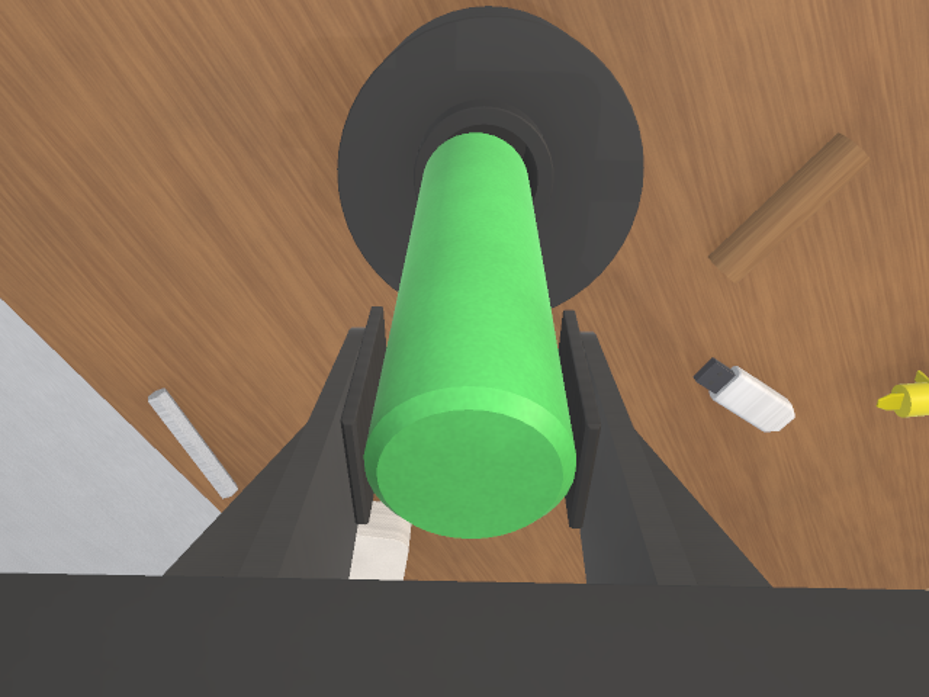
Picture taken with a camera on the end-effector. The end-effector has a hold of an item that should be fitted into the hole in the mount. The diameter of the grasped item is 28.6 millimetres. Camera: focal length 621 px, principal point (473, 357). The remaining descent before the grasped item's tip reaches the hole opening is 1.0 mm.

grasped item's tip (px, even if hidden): (475, 184)
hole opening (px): (483, 181)
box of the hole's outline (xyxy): [429, 124, 537, 232]
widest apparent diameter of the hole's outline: 109 px
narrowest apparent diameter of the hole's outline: 108 px
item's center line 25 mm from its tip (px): (474, 222)
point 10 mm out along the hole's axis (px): (484, 192)
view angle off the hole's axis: 16 degrees
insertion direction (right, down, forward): [0.00, -0.53, 0.85]
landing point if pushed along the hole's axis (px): (475, 183)
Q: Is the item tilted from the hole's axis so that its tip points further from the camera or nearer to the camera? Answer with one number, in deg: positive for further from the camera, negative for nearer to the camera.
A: -4
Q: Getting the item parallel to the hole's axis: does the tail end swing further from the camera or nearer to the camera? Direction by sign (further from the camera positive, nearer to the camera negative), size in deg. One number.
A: -4
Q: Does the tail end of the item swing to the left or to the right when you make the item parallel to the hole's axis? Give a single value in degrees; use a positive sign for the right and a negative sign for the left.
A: 1
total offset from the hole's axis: 2.3 mm
